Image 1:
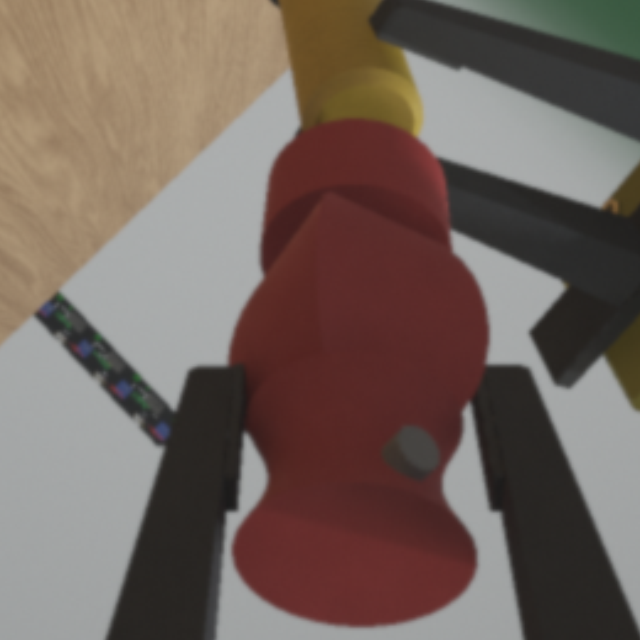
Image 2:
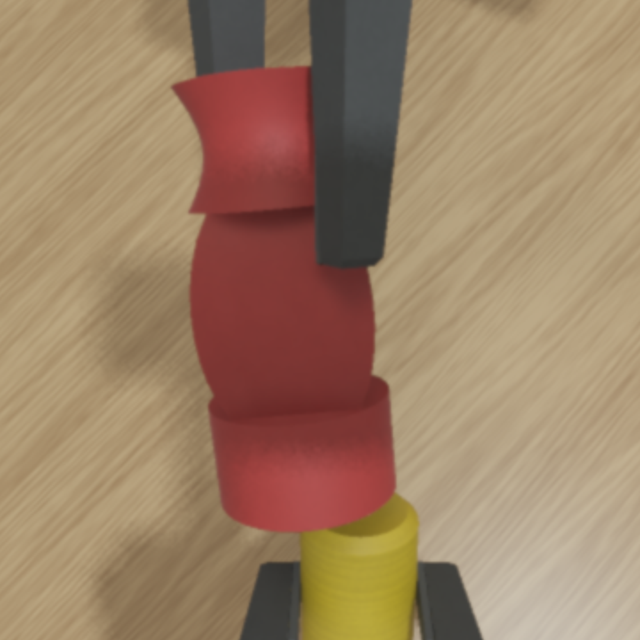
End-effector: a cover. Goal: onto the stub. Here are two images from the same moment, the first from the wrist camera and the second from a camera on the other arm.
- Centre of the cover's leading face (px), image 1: (356, 189)
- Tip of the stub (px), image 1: (364, 127)
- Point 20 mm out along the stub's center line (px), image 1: (384, 203)
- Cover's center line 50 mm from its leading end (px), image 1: (354, 445)
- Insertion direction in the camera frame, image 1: [-0.09, -0.51, 0.85]
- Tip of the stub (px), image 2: (359, 508)
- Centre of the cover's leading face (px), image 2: (309, 489)
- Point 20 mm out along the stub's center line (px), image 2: (360, 403)
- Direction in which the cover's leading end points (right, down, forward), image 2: [0.09, 0.97, 0.24]
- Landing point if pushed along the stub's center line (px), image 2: (309, 516)
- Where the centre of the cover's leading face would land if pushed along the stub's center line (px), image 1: (351, 170)
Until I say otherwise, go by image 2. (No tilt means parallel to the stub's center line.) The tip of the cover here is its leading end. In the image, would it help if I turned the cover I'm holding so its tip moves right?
No
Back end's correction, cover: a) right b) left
a
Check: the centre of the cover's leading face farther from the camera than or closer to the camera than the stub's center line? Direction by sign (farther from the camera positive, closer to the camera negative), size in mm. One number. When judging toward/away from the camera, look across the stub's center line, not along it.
-2.5
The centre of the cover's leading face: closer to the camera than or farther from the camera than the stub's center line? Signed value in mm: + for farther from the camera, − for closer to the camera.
-2.5
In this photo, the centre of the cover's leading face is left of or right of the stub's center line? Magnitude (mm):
Left, 8.6 mm
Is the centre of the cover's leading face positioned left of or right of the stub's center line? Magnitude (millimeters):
Left, 8.6 mm
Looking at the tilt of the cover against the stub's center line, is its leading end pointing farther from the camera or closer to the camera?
Closer
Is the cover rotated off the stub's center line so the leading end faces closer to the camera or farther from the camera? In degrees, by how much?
Closer, 7 deg
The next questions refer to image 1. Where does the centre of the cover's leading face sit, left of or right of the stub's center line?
Left
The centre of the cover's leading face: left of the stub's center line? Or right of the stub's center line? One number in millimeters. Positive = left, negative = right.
3.9
